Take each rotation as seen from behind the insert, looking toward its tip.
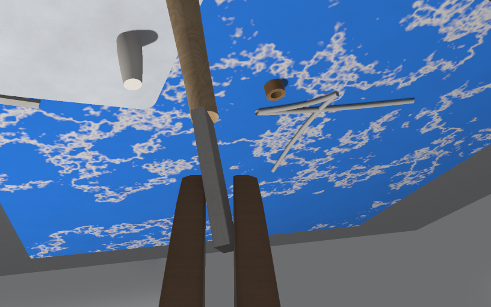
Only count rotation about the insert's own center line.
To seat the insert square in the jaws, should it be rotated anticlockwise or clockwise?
clockwise
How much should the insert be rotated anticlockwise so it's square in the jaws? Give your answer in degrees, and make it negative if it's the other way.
-14
